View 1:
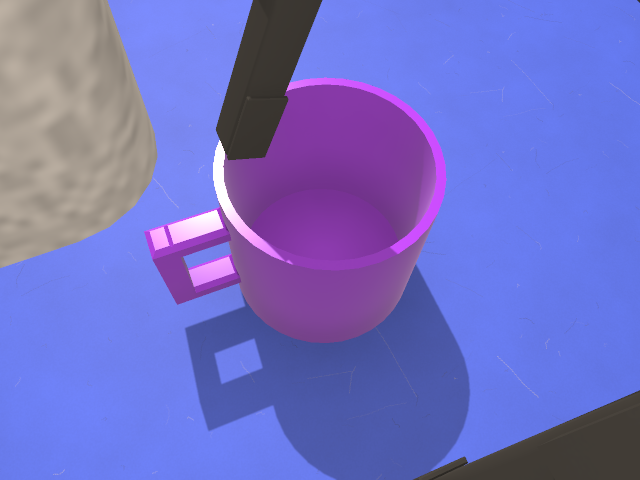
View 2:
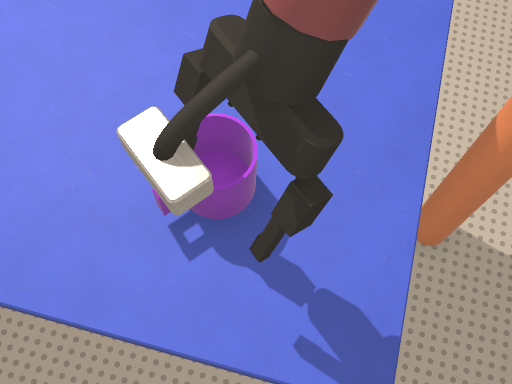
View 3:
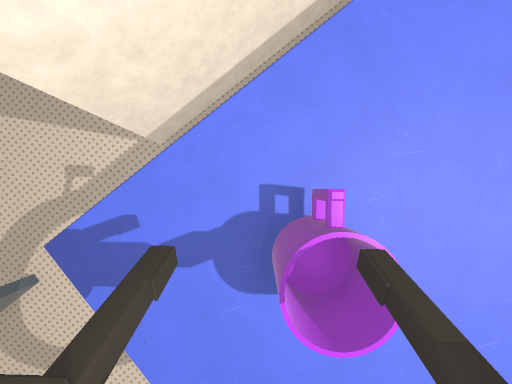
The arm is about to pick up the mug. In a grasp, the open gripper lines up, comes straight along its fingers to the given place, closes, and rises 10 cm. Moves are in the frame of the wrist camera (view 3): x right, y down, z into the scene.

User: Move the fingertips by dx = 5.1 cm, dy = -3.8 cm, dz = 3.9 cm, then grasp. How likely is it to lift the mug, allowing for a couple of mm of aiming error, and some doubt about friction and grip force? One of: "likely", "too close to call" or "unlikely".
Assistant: likely

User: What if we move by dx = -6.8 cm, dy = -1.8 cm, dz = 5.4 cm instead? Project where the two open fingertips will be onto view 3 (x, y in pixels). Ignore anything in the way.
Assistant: [121, 214] and [245, 215]

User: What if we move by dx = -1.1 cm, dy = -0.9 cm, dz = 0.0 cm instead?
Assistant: [157, 239] and [338, 242]
